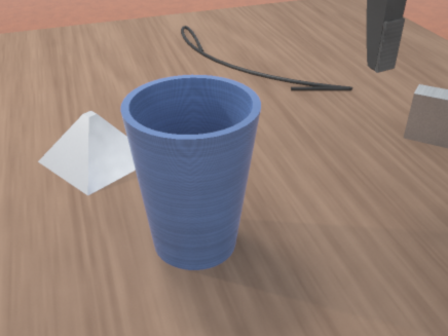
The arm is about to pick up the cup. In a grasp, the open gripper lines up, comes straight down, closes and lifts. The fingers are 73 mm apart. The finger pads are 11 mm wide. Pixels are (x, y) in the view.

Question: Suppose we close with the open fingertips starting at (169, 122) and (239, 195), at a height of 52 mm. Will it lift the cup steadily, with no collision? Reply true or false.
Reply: true
